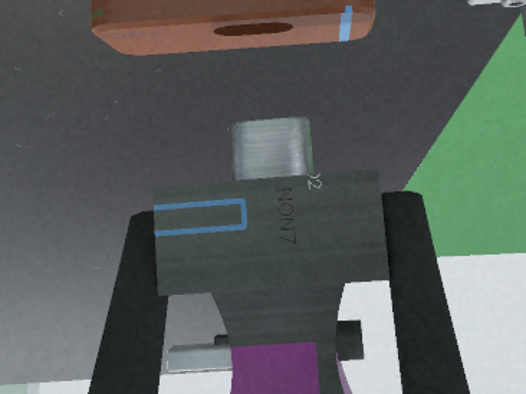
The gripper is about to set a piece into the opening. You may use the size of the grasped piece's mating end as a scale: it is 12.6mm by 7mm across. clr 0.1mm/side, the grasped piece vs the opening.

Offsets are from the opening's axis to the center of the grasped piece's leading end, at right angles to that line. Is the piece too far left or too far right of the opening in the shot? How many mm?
Right, 2 mm
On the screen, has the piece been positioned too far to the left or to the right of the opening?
It has been positioned too far to the right.
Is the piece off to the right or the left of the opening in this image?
The right
